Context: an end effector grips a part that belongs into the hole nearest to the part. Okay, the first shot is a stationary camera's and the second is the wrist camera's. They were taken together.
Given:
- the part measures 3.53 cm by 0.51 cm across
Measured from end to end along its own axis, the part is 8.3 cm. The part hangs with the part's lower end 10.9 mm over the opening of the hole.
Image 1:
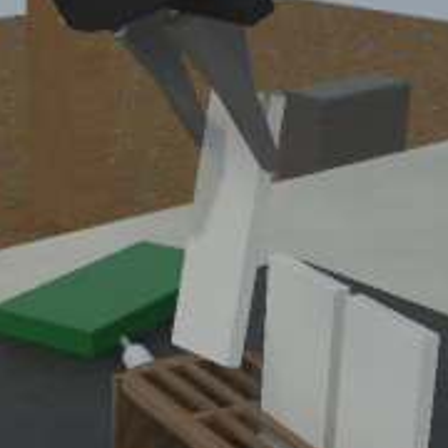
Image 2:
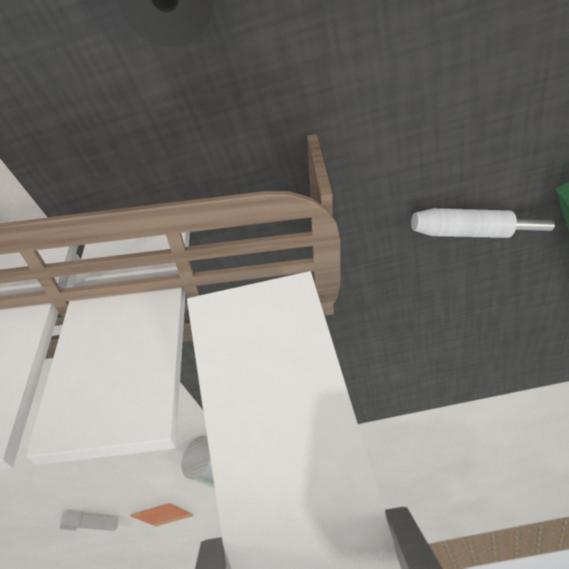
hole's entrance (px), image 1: (201, 385)
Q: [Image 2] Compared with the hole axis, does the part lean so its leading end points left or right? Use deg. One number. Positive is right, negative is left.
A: -8
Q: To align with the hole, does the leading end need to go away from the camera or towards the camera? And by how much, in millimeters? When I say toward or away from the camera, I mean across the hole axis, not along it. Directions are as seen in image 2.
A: 0.2 mm towards
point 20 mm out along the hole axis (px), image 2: (255, 312)
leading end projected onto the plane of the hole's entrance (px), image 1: (203, 386)
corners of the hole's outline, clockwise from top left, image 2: (188, 260), (313, 245), (314, 262), (193, 277)
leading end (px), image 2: (250, 288)
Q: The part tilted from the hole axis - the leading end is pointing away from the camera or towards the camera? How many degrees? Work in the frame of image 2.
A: 12° towards
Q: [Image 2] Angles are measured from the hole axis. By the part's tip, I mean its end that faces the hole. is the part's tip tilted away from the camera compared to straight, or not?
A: no
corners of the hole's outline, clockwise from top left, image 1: (165, 367), (184, 364), (239, 404), (220, 408)
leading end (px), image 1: (204, 355)
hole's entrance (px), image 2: (252, 261)
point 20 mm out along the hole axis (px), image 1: (203, 327)
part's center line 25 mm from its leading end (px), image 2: (268, 369)
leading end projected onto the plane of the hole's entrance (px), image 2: (248, 262)
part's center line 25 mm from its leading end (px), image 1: (217, 277)
